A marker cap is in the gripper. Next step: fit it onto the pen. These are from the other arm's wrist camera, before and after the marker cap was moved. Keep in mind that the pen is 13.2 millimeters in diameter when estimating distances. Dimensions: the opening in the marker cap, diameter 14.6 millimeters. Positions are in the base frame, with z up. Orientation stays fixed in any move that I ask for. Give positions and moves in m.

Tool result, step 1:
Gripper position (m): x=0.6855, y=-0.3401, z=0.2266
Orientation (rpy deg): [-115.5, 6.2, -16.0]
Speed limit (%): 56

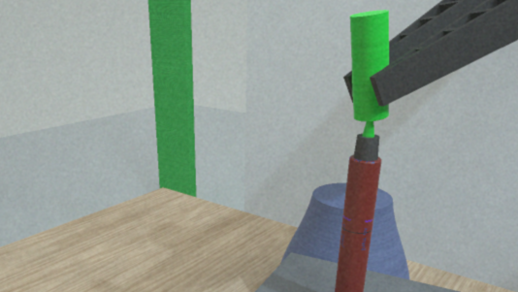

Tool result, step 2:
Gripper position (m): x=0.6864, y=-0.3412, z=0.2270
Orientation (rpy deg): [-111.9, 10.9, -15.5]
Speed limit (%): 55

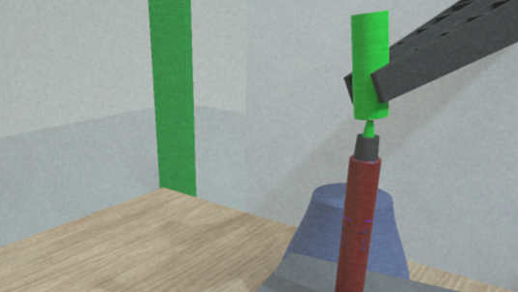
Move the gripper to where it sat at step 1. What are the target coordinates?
x=0.6855, y=-0.3401, z=0.2266
